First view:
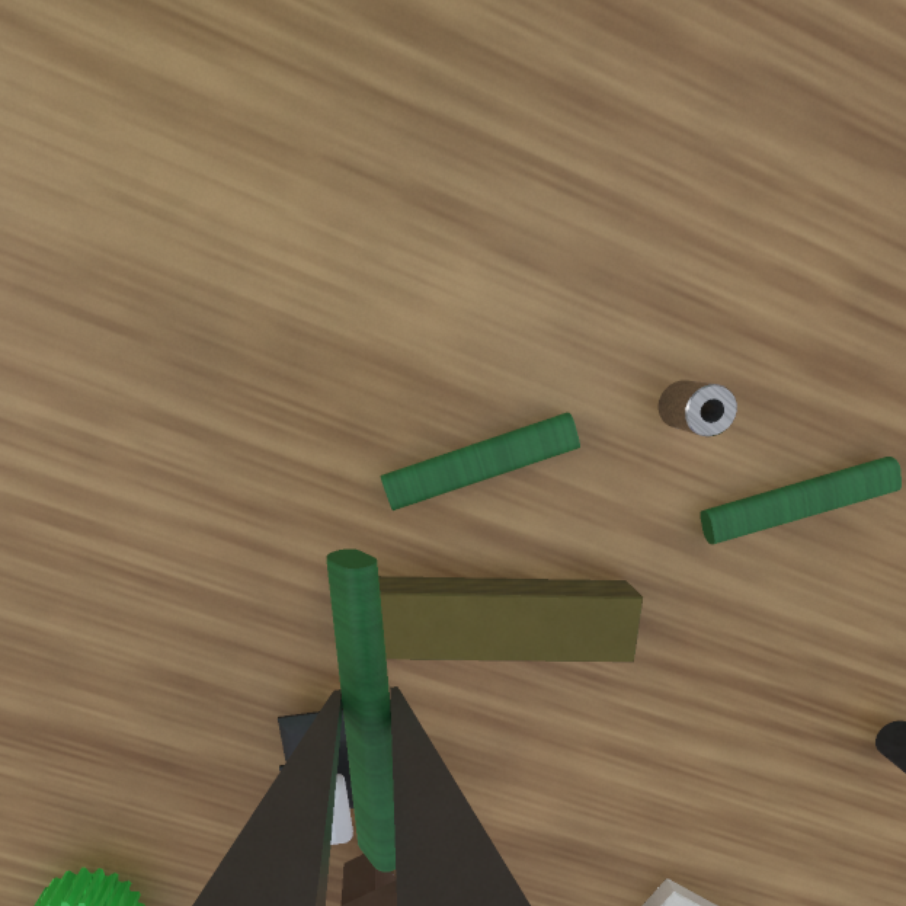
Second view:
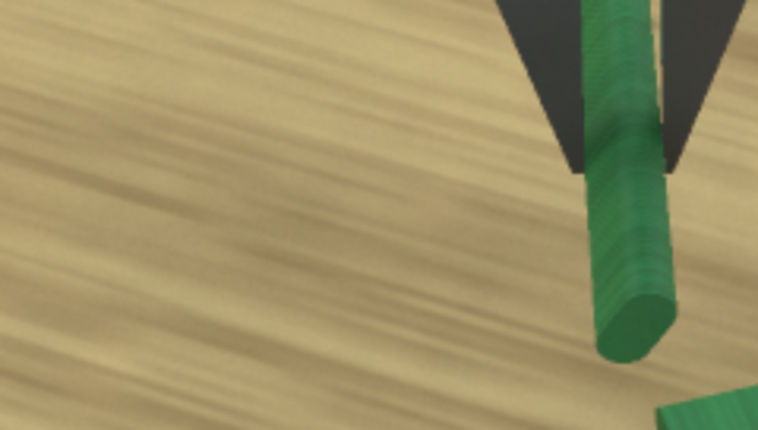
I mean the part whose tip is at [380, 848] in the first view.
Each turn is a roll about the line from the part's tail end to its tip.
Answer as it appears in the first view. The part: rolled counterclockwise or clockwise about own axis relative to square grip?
Counterclockwise
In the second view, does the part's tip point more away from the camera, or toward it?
Toward
